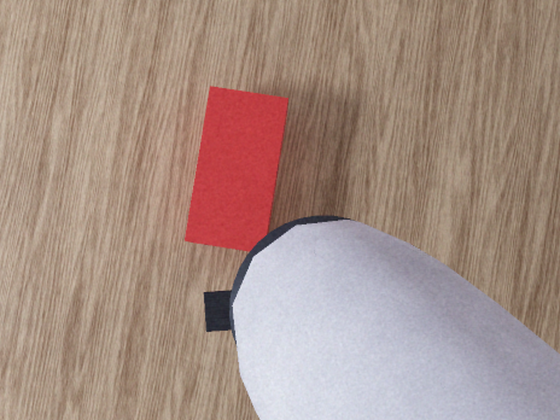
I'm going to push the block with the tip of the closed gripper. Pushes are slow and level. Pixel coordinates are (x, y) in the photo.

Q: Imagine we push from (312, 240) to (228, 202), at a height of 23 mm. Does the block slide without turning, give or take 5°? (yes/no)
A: no
